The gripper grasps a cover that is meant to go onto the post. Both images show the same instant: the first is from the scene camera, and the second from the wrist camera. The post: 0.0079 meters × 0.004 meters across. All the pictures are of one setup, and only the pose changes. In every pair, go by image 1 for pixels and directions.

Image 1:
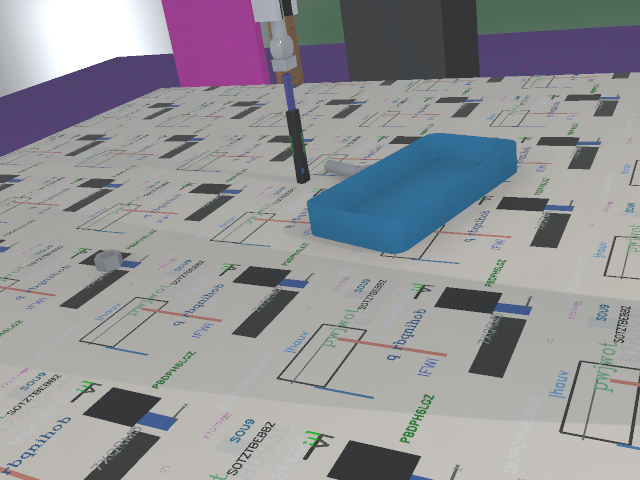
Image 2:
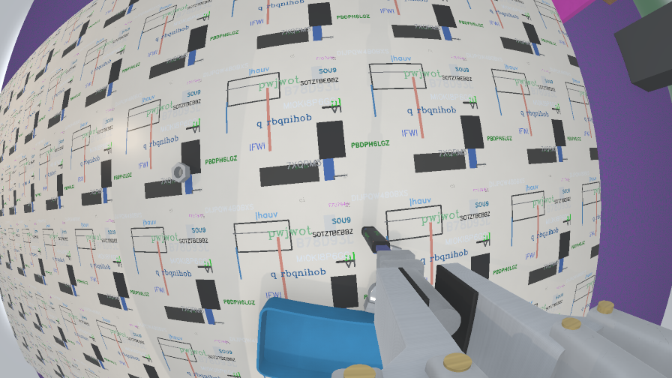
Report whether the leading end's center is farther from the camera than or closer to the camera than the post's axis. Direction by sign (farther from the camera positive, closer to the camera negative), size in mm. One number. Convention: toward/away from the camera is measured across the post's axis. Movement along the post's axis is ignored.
0.0
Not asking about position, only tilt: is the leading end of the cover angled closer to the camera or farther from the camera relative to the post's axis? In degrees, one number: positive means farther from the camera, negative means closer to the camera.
0
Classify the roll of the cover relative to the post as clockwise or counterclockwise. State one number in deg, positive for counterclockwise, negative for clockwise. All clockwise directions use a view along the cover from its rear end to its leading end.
0
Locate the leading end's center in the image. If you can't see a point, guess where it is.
(285, 68)
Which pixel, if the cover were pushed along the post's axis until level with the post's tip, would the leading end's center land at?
(286, 73)
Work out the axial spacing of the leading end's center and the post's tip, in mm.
4.5

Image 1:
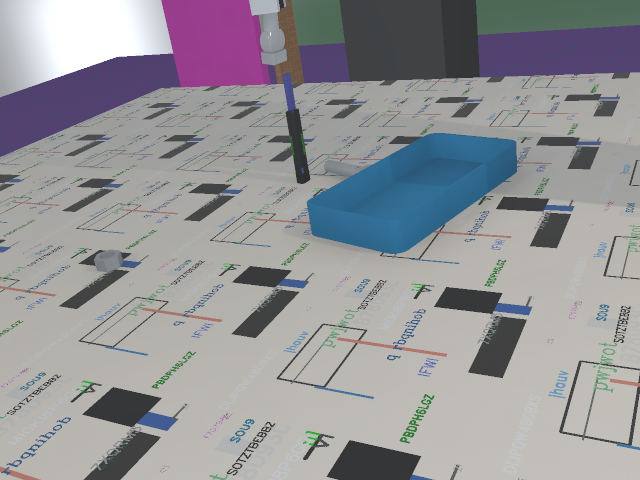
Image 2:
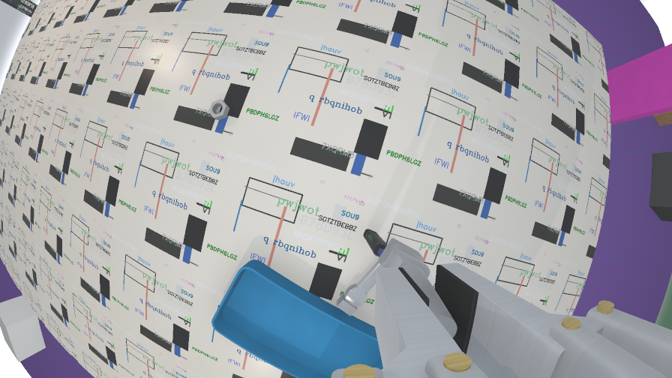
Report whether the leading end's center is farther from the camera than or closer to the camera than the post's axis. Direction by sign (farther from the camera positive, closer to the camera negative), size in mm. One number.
2.5
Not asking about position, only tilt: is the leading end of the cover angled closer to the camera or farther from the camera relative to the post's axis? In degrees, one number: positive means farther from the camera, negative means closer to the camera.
4
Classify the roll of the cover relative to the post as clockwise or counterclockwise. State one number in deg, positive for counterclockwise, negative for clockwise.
-6
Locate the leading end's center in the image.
(274, 62)
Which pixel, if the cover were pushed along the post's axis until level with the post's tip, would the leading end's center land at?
(276, 74)
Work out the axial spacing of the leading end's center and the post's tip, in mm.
11.8

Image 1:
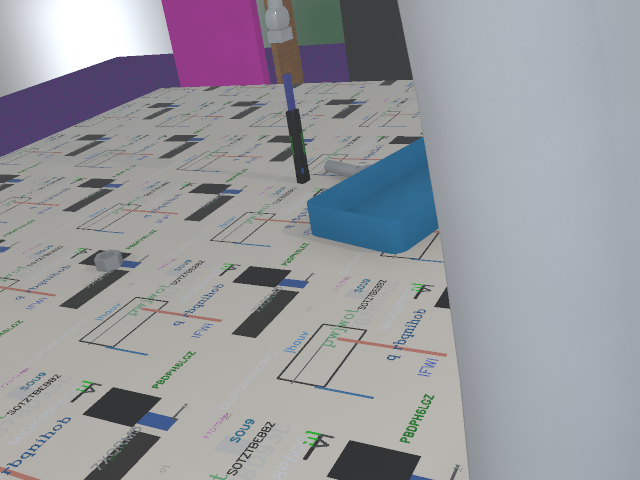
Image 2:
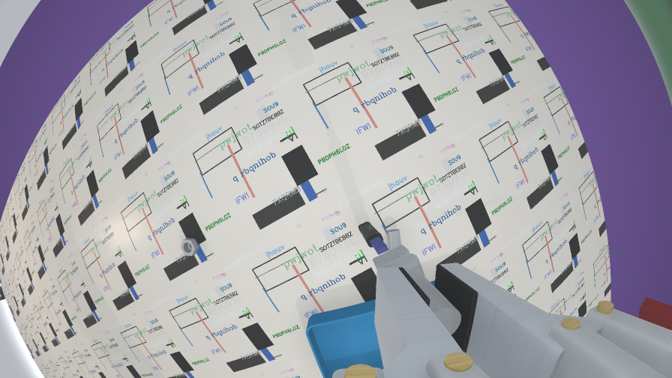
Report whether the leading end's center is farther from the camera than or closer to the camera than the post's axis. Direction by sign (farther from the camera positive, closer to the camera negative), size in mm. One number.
-0.1
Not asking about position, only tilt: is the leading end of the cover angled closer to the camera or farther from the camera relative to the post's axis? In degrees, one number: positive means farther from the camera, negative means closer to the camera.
0
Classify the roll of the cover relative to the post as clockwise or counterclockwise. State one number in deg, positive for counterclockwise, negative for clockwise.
0
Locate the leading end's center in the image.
(280, 40)
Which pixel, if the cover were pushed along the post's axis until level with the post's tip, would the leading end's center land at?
(286, 73)
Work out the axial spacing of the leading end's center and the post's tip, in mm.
29.9

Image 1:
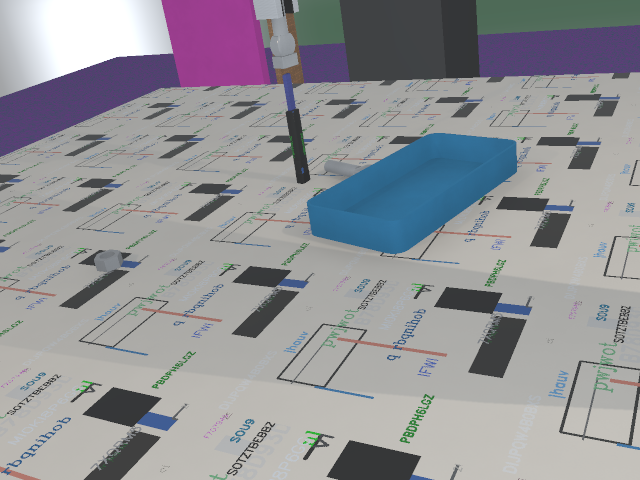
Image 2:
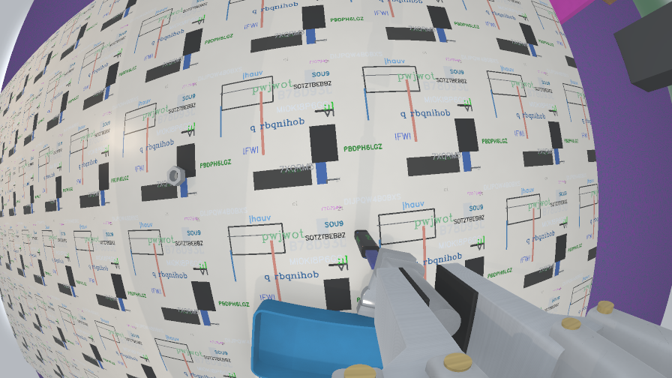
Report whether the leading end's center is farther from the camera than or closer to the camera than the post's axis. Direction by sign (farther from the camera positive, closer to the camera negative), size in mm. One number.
7.6
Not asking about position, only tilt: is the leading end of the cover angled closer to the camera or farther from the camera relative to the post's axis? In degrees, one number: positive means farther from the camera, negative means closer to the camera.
0
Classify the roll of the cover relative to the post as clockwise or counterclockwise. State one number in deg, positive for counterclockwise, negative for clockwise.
-13
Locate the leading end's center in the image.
(286, 66)
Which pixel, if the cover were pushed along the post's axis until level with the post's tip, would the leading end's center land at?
(287, 72)
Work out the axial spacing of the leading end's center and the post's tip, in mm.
5.4

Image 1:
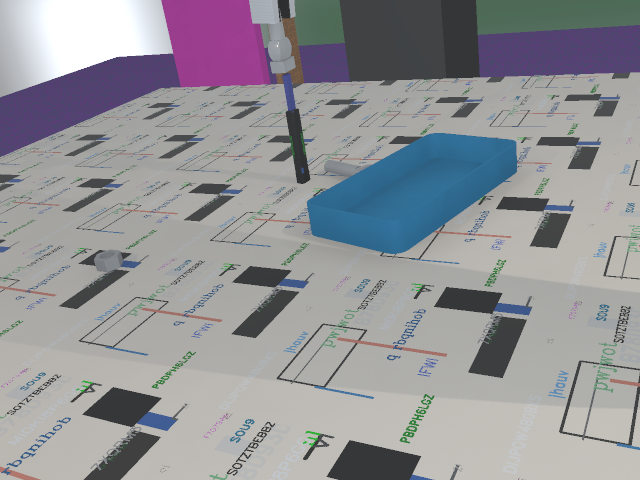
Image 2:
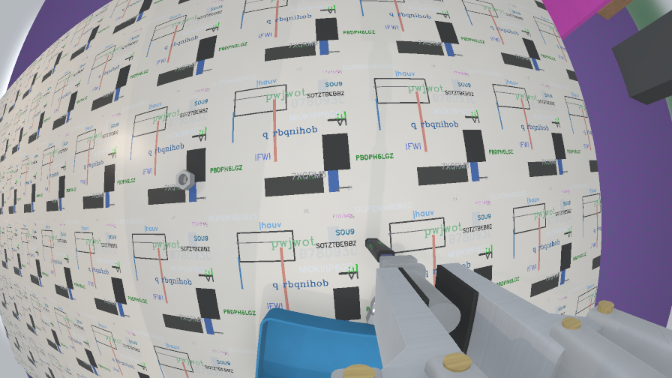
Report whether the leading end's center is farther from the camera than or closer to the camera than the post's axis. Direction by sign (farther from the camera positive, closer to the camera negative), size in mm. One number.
-1.2
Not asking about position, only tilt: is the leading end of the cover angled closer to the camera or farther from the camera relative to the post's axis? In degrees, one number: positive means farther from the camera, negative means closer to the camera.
1
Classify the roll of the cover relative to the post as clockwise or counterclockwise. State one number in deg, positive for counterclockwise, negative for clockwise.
1
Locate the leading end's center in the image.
(283, 70)
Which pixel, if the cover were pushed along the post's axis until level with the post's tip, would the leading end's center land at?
(284, 74)
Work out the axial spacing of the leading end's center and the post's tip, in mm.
3.7

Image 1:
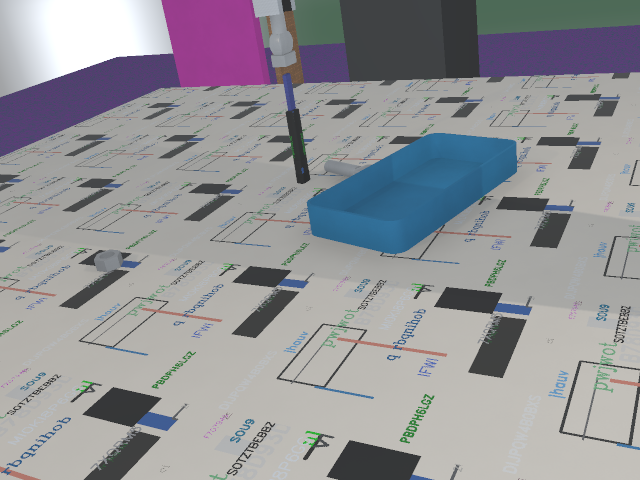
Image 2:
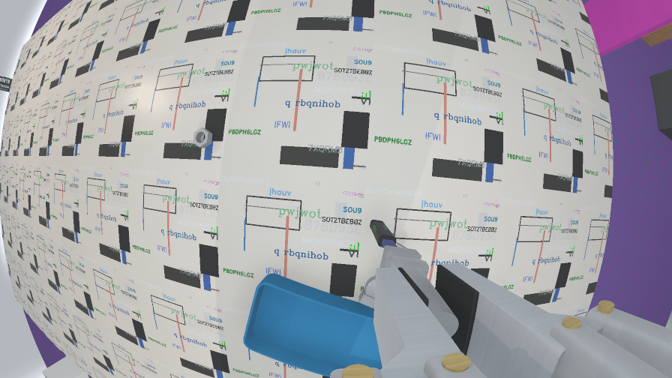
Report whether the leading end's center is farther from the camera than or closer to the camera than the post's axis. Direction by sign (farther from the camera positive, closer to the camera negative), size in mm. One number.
-0.1
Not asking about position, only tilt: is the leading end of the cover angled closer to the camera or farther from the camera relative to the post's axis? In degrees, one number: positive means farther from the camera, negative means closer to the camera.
0
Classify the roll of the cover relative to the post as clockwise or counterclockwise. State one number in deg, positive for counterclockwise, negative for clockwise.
0
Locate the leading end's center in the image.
(284, 64)
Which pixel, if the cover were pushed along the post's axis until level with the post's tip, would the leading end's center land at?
(286, 73)
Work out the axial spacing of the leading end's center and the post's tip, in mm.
8.4
